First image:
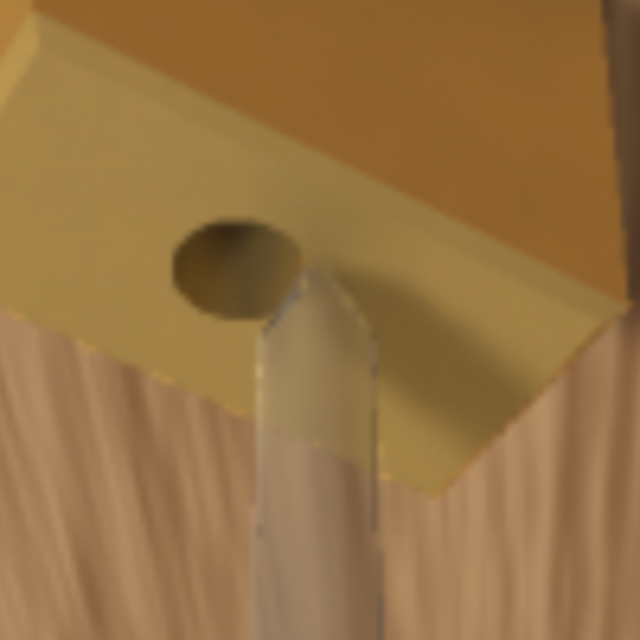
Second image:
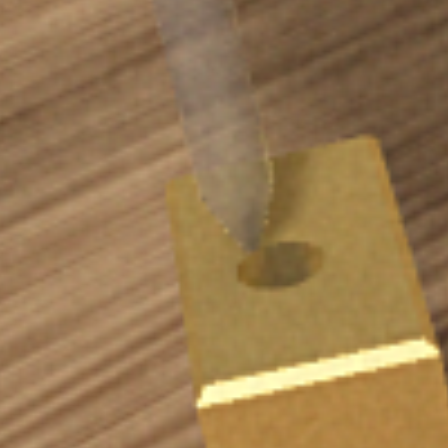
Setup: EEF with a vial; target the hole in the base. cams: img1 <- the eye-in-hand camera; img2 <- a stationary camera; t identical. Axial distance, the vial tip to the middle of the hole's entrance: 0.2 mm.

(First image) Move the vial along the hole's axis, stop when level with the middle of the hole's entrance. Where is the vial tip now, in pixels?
[317, 274]
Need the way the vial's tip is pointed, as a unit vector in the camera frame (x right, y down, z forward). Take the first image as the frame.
[0.00, -0.79, 0.62]
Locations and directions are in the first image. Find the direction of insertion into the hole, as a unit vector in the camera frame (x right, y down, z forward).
[0.02, -0.79, 0.62]
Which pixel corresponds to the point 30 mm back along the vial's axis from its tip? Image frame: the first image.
[317, 604]
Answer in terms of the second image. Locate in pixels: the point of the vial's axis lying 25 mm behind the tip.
[201, 41]
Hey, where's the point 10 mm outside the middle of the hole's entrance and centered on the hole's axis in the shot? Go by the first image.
[233, 372]
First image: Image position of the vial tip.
[317, 276]
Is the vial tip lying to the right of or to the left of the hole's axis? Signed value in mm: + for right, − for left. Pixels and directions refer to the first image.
6
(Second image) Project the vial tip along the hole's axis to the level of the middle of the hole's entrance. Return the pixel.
[251, 248]
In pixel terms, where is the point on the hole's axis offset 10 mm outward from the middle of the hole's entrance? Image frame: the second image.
[262, 184]
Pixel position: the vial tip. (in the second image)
[251, 247]
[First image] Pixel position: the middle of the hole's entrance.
[239, 271]
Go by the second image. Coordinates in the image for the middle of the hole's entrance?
[280, 265]
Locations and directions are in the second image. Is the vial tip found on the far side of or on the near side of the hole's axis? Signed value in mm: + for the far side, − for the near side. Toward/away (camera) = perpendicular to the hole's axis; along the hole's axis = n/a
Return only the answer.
5
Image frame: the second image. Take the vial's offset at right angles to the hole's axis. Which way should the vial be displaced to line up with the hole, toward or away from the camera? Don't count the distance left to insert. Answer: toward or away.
toward
